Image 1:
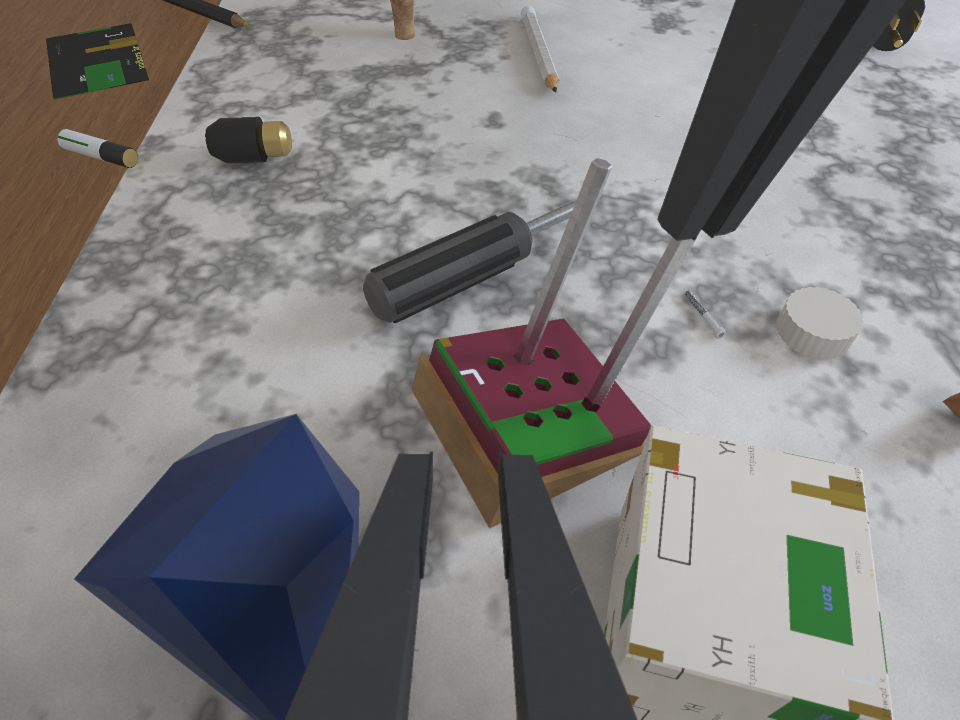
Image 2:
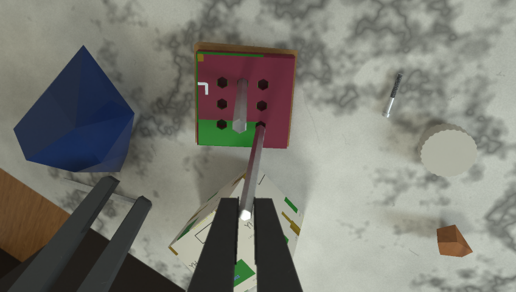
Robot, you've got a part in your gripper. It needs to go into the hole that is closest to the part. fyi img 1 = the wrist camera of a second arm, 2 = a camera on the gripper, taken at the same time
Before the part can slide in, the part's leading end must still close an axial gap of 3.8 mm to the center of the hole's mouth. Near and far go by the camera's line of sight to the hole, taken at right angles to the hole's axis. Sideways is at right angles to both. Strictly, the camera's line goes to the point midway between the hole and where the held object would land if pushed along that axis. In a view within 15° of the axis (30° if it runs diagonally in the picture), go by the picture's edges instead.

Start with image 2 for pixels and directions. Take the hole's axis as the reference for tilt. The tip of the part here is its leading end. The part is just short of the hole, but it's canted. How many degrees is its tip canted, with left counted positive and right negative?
-6°
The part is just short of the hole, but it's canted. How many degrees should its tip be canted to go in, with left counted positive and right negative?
+6°
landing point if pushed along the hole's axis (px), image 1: (591, 405)
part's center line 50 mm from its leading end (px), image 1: (652, 294)
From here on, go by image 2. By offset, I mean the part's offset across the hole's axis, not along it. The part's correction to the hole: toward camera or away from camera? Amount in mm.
Toward camera, 0.6 mm.
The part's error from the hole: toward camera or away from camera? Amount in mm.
Away from camera, 0.6 mm.
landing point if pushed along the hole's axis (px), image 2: (260, 127)
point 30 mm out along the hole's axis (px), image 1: (624, 340)
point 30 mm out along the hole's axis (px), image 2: (262, 144)
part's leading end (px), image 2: (260, 129)
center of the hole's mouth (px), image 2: (260, 126)
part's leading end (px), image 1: (595, 398)
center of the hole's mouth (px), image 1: (590, 404)
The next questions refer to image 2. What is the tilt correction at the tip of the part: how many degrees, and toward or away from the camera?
4° away from the camera
